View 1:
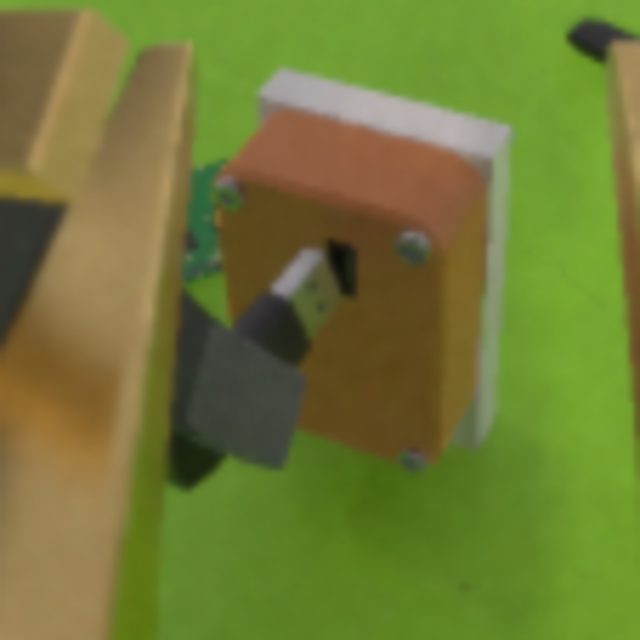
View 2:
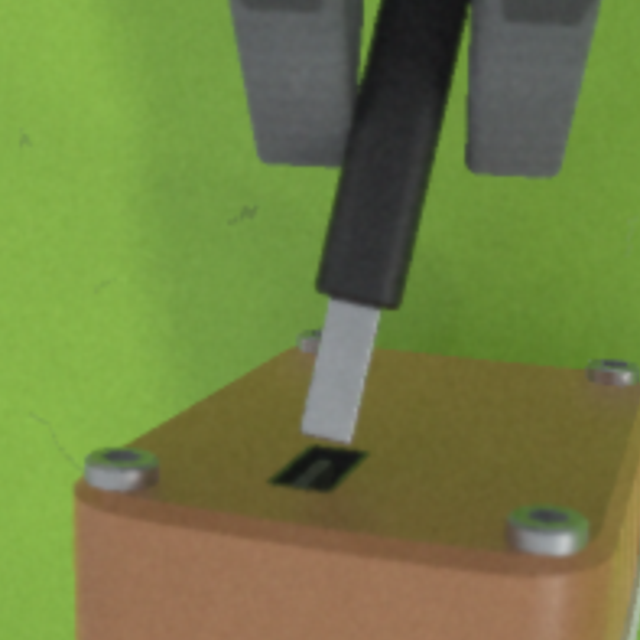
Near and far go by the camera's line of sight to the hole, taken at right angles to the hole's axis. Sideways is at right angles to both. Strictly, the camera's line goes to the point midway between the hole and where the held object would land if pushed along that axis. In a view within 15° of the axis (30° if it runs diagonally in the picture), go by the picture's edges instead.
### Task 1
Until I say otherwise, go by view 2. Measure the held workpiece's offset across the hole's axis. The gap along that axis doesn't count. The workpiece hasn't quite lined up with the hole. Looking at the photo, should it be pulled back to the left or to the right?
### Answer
It should be pulled back to the left.
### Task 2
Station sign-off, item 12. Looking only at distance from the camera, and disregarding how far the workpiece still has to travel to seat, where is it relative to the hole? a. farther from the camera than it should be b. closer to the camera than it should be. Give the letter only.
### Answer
b
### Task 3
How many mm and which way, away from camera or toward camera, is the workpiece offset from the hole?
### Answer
3 mm toward the camera.
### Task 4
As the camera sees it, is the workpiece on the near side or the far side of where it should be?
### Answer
the near side
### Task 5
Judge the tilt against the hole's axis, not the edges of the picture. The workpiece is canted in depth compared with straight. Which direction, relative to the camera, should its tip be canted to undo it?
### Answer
Away from the camera
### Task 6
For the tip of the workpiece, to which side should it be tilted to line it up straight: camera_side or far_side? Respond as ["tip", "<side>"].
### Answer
["tip", "far_side"]
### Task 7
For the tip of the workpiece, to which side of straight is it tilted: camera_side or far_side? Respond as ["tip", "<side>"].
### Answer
["tip", "camera_side"]
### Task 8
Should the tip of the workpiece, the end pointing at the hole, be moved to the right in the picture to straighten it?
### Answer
Yes
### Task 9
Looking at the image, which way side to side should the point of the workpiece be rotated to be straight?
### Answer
Right
